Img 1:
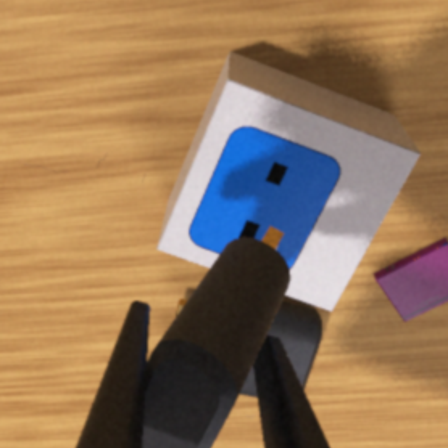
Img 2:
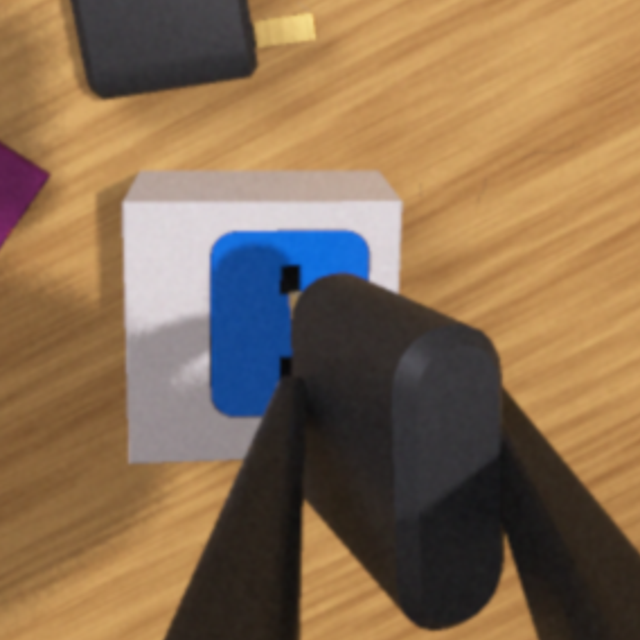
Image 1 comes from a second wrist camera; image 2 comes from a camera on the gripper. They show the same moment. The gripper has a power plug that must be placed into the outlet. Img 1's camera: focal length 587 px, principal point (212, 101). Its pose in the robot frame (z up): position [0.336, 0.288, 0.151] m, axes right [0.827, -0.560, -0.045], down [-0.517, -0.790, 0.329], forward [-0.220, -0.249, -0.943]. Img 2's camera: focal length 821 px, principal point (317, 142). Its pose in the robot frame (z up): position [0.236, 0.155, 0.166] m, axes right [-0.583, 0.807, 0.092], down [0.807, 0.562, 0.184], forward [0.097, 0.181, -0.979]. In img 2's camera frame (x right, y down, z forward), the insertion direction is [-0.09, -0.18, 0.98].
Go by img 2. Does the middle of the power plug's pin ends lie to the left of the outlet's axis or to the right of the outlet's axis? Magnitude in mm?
right, 1 mm
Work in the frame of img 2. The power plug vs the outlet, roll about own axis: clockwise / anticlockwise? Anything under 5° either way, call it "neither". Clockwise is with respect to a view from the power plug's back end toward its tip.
neither
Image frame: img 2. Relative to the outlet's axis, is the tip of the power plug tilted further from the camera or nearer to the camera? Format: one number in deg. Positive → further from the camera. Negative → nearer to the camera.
5
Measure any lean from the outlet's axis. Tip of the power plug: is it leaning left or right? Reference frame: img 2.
Left.
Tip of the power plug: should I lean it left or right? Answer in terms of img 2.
Right.
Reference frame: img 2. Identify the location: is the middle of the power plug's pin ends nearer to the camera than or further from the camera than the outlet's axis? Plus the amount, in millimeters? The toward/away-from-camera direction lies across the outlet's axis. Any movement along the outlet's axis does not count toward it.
nearer, 4 mm
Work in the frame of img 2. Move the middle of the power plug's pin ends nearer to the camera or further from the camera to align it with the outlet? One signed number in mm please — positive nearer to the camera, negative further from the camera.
-4
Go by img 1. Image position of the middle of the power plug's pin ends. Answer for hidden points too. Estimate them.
(258, 267)
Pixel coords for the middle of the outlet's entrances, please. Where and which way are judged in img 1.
(262, 203)
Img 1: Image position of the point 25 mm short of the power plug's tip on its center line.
(225, 327)
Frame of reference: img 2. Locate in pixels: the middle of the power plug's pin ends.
(300, 362)
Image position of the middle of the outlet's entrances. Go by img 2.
(289, 325)
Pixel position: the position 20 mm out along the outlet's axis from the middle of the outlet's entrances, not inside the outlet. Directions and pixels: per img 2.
(295, 364)
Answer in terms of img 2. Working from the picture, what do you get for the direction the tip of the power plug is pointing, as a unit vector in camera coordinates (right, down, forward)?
[-0.40, -0.05, 0.91]
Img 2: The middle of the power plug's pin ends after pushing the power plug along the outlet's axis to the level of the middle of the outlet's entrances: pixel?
(291, 307)
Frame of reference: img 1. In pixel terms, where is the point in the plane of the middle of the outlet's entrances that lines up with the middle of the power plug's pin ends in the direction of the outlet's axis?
(256, 214)
